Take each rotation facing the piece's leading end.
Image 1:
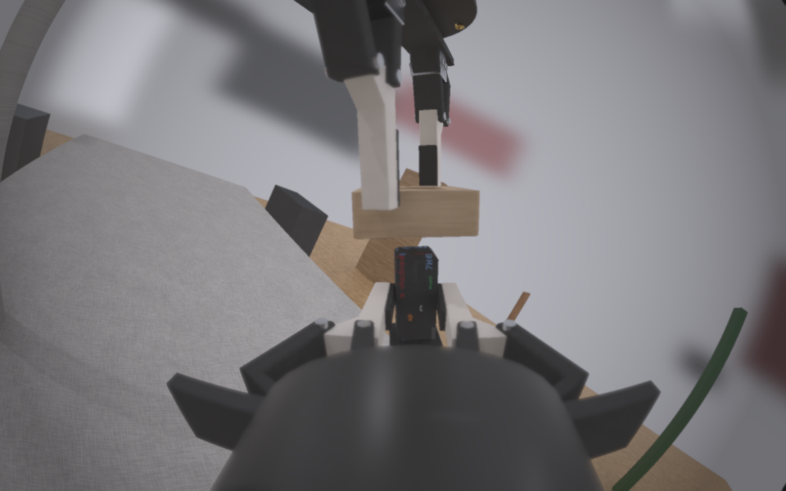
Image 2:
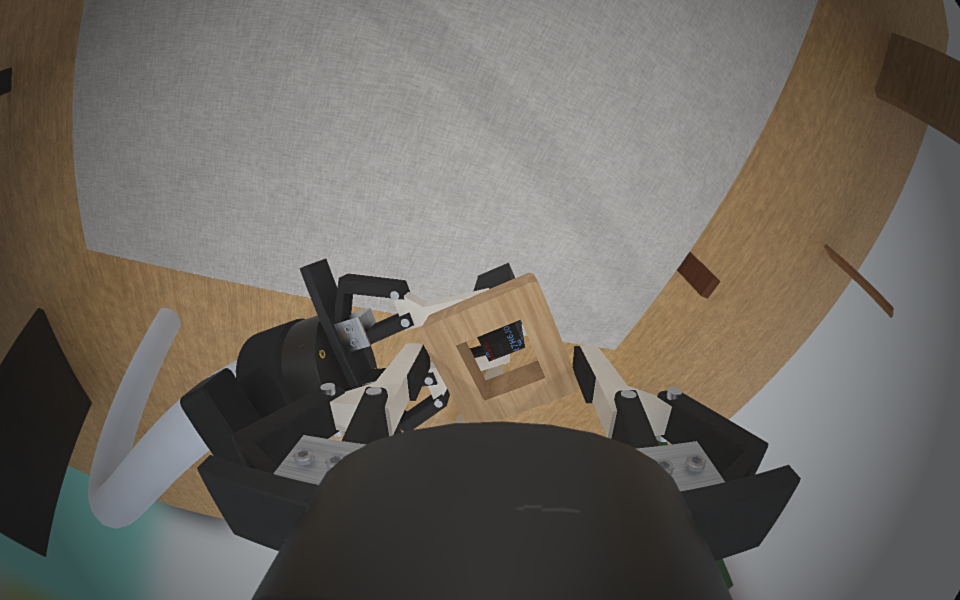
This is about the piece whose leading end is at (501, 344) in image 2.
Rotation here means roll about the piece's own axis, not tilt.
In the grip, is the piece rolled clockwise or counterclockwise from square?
clockwise
